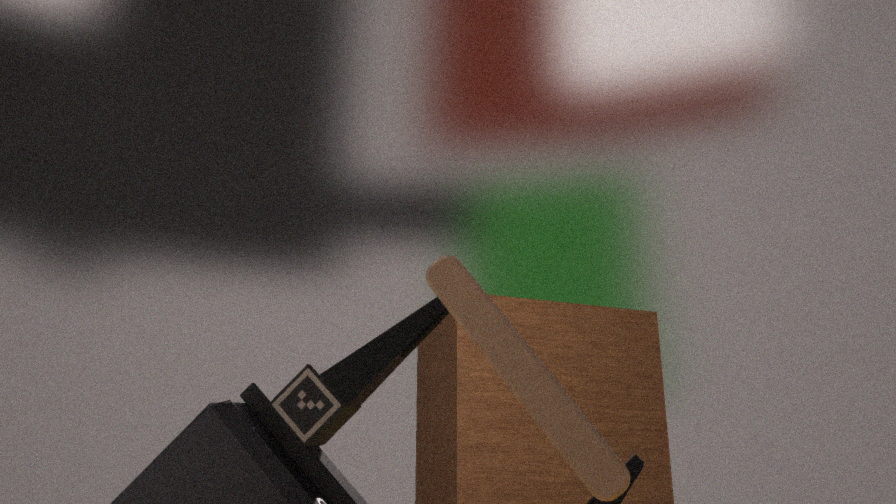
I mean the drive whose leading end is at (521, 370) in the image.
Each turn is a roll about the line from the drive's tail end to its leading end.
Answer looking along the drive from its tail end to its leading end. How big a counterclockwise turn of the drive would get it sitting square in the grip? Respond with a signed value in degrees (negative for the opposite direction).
-6.8
